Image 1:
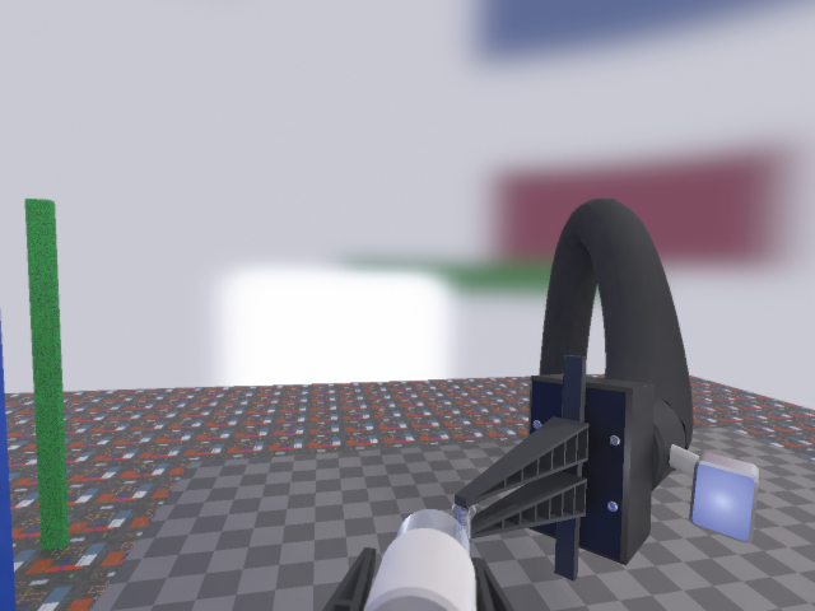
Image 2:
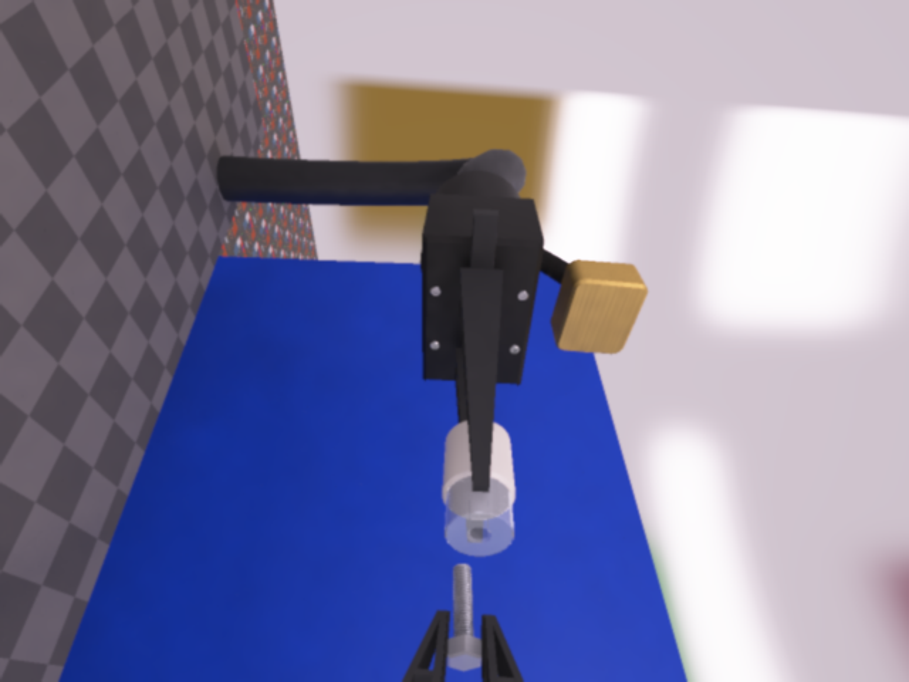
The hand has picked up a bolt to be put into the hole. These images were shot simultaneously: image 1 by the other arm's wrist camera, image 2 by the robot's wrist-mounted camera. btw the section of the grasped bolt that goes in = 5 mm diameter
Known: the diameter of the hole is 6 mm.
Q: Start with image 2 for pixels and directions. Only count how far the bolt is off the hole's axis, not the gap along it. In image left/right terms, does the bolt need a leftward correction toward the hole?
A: No
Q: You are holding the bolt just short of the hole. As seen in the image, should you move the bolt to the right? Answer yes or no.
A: Yes
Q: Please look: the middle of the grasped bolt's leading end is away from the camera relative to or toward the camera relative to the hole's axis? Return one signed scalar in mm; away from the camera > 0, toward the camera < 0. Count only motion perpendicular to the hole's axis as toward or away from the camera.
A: -9
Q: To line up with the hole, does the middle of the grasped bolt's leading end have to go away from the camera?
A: yes
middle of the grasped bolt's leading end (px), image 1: (462, 539)
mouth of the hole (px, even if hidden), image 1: (432, 545)
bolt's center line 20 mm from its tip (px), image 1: (463, 510)
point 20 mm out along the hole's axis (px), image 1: (437, 515)
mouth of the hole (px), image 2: (479, 535)
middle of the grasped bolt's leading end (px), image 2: (461, 568)
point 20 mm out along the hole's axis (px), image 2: (480, 599)
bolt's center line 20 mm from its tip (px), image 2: (464, 648)
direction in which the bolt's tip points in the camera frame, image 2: [-0.01, -0.53, 0.85]
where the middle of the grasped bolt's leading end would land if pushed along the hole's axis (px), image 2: (462, 515)
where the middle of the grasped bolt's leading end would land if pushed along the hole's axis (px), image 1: (461, 569)
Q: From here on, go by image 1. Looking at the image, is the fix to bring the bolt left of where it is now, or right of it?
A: The fix is to bring it left.
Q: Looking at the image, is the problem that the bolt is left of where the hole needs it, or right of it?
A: It's right of it.
